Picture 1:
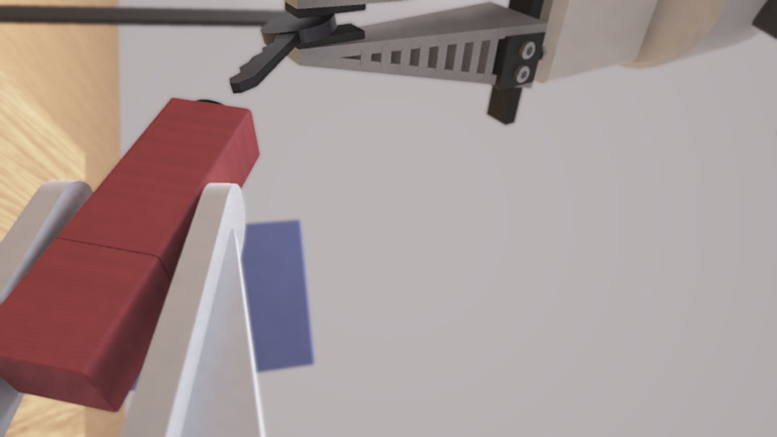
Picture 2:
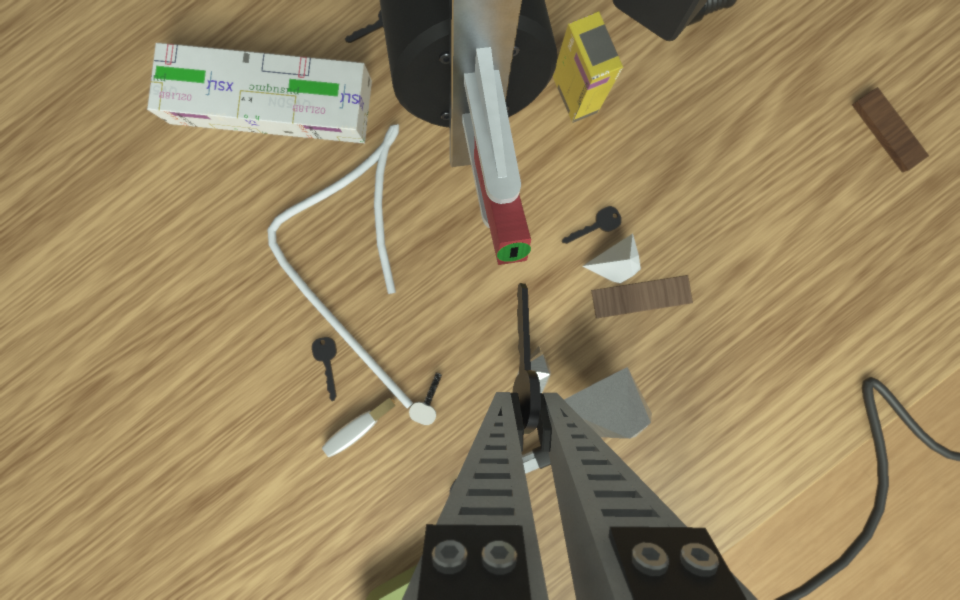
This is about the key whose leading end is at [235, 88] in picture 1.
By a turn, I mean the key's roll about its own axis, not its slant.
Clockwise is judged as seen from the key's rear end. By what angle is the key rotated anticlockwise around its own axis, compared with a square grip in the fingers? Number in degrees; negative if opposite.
-12.5
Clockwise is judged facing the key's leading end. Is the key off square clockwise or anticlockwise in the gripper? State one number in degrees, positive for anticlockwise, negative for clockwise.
12.5
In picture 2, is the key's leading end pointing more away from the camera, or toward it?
away
